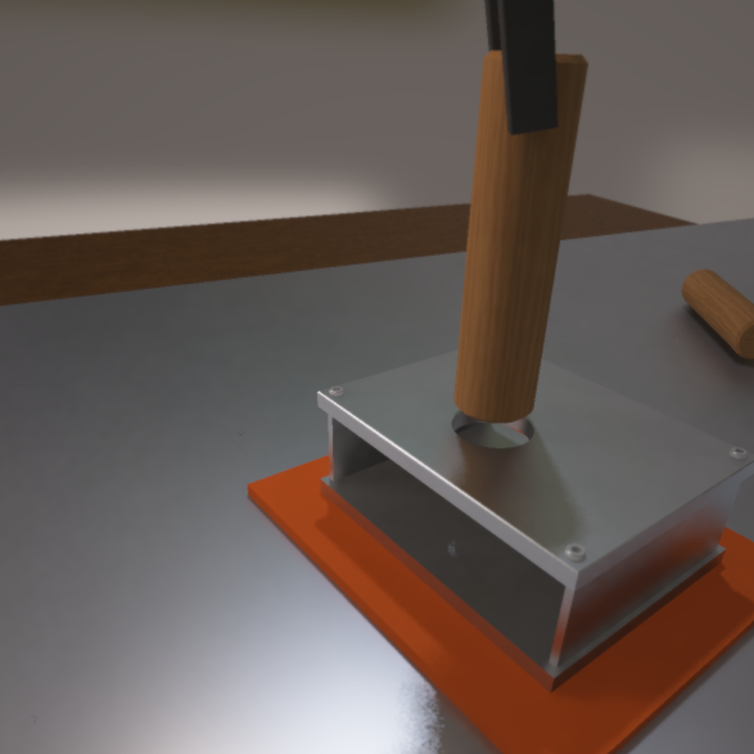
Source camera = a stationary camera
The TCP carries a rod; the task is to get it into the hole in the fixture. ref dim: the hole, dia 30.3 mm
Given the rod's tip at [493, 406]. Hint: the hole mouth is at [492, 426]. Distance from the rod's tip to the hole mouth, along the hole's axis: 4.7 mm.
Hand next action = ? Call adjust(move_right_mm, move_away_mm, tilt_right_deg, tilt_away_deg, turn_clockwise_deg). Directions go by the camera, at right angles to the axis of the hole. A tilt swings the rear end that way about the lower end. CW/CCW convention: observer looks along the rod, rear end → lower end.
adjust(0.8, -6.8, 0, 0, 0)

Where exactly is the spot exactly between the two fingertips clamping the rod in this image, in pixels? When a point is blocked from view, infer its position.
[523, 122]

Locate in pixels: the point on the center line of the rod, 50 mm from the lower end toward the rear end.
[509, 273]

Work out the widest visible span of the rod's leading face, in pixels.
69 px

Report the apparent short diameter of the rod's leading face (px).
31 px

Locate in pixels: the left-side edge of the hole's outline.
[451, 421]

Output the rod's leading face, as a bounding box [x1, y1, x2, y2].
[458, 391, 527, 423]

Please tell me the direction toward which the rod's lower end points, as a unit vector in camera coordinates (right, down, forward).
[-0.04, 0.86, 0.52]

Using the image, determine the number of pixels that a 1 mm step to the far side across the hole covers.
1.3

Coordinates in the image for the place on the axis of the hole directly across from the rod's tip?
[494, 415]

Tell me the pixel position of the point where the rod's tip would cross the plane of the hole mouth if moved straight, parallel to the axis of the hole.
[491, 417]

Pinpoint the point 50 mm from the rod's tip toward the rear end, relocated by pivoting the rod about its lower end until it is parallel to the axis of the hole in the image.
[509, 273]
